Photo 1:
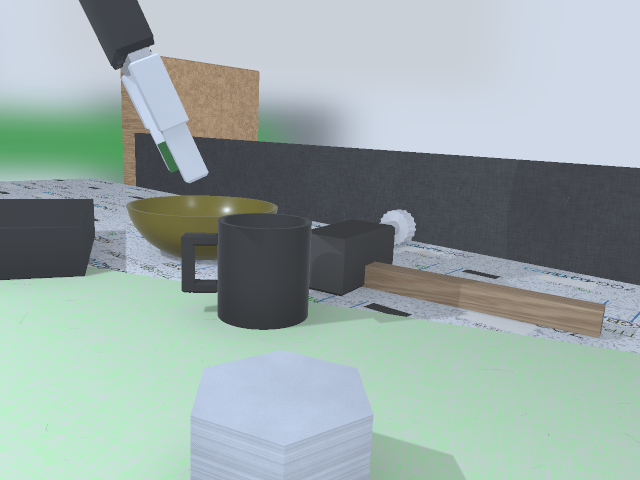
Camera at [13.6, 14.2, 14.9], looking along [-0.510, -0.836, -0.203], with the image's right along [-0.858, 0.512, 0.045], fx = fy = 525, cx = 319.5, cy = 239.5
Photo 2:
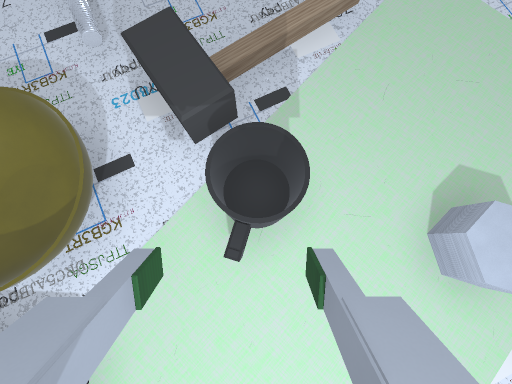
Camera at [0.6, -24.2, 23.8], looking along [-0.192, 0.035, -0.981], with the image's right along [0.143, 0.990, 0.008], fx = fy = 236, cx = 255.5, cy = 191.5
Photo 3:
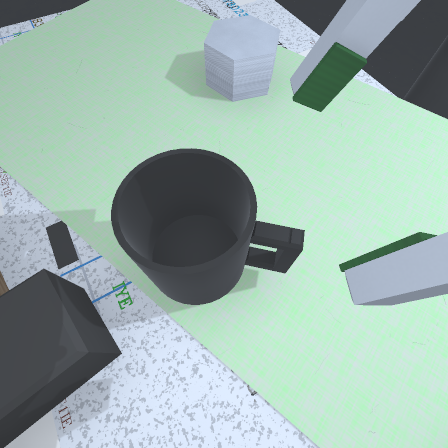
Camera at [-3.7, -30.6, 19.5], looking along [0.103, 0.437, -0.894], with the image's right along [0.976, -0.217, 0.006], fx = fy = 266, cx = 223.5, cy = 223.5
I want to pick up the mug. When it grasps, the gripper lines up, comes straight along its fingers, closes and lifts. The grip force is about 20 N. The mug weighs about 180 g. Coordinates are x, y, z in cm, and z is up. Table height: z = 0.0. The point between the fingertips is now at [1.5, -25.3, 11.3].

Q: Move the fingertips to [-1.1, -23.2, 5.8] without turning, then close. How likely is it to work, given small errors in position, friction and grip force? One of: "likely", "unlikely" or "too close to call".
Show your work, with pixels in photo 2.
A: Open fingertips: [215, 214] and [311, 214]
Their height above the table: 5.8 cm
Way in: clear.
The fingers overlap it by 2.1 cm from their tips.
Width at the pads: 5.5 cm
Once gripped, the pads press on it head-on.
Weight: about 180 g
Center of mass: [254, 191]
The pads can hold that.
Answer: likely

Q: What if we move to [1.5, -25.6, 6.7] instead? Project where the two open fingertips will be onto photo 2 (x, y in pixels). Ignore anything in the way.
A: [184, 255] and [288, 255]

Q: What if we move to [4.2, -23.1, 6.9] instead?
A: [222, 291] and [331, 291]

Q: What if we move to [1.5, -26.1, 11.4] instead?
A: [147, 263] and [292, 263]

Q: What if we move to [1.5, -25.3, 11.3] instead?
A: [162, 260] and [305, 260]

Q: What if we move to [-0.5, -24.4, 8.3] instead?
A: [192, 223] and [304, 223]

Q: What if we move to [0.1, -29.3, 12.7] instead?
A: [61, 246] and [221, 246]

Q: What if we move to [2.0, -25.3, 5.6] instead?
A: [192, 260] and [290, 260]

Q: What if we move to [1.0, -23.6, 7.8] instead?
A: [207, 244] and [318, 244]
